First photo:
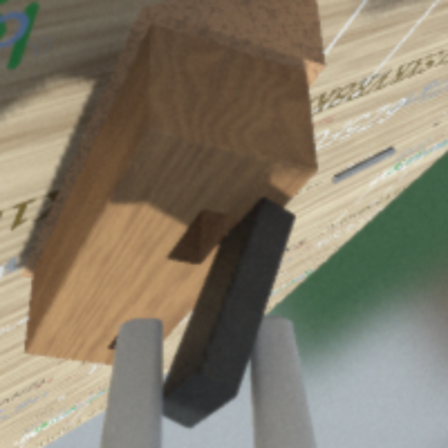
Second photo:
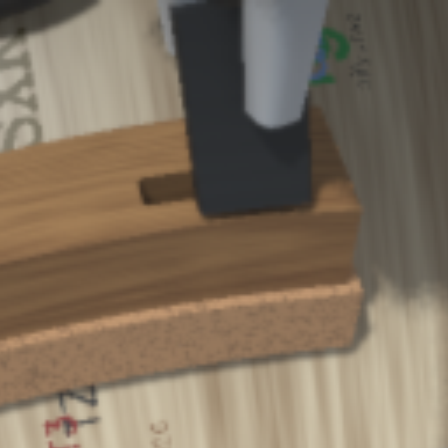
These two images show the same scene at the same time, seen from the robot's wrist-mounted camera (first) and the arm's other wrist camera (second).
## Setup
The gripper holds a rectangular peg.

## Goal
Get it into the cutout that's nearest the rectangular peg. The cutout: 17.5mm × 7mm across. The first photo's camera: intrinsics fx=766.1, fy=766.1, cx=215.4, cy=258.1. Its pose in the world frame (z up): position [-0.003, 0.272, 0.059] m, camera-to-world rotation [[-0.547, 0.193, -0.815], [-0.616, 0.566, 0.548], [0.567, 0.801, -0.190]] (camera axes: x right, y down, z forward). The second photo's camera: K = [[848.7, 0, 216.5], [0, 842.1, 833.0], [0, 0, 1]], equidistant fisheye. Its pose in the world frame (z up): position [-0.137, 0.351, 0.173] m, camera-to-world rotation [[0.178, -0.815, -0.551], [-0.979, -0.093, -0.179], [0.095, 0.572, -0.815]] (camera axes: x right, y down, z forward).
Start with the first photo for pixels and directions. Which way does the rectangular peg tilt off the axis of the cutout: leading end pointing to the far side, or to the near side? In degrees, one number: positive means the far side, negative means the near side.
8
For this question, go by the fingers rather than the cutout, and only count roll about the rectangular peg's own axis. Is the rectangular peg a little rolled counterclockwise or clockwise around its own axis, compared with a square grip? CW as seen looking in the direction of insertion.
Clockwise
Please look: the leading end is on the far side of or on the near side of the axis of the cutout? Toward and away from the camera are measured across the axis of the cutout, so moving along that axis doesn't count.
Near side
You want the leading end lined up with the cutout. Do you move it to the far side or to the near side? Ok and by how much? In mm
4 mm to the far side
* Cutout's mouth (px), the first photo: (201, 238)
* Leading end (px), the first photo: (255, 231)
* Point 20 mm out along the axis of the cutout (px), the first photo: (203, 343)
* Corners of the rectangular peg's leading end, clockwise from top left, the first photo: (262, 195), (298, 216), (249, 263), (217, 245)
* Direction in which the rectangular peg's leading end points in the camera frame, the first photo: [0.30, -0.75, 0.59]
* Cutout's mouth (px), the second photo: (195, 184)
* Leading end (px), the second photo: (253, 199)
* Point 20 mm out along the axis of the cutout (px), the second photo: (190, 94)
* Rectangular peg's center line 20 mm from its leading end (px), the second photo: (243, 86)
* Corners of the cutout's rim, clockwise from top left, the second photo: (136, 178), (246, 164), (255, 191), (143, 206)
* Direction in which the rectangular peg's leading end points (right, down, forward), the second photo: [0.09, 0.36, 0.93]
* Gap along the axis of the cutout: 1 mm
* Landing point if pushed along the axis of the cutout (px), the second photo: (253, 205)
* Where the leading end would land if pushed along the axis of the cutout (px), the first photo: (255, 224)
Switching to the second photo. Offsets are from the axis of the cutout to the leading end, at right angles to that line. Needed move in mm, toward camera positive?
-5 mm
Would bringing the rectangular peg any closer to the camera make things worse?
Yes
